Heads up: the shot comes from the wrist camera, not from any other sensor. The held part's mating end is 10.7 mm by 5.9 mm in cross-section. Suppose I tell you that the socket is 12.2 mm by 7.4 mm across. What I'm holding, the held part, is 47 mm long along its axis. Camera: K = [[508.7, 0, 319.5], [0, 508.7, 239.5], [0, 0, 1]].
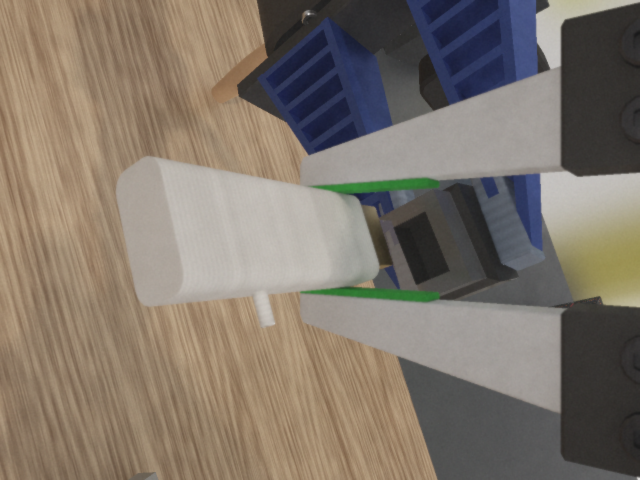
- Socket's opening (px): [420, 248]
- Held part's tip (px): [370, 241]
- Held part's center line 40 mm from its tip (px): [201, 233]
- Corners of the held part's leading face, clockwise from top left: [349, 220], [375, 208], [393, 263], [365, 273]
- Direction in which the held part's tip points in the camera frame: [0.55, 0.02, 0.83]
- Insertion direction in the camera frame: [0.60, -0.01, 0.80]

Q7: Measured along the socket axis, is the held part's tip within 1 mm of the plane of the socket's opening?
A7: No
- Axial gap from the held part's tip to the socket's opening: 11.6 mm
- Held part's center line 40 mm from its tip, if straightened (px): [189, 244]
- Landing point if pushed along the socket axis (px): [401, 240]

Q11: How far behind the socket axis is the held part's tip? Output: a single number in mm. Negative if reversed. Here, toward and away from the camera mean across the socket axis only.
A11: 4.0

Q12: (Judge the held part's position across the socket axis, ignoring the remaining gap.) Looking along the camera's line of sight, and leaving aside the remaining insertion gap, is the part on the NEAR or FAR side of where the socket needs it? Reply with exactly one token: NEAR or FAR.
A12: FAR

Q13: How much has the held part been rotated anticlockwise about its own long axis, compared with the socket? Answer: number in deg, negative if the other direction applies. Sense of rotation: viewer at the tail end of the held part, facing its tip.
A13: -4

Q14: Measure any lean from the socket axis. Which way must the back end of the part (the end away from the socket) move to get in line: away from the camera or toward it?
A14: Away from the camera

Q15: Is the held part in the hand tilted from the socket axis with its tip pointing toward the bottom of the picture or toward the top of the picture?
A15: Down

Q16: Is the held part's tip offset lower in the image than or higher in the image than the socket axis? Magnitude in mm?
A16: Higher, 1.6 mm

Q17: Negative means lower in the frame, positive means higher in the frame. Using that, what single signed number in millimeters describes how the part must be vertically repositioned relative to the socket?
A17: -1.6 mm

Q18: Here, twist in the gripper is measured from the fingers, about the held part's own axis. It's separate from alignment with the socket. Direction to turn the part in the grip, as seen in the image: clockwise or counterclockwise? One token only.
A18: clockwise
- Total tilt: 3°
